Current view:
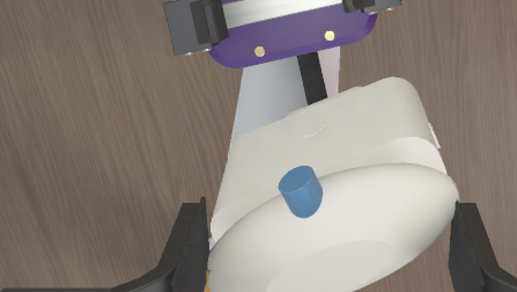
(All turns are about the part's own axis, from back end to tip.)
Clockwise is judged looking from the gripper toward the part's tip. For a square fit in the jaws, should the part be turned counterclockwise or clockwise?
clockwise

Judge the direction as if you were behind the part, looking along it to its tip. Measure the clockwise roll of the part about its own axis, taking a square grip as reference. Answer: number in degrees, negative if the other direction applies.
-23.1

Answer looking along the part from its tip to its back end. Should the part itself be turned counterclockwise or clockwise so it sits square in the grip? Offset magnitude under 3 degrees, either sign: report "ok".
counterclockwise
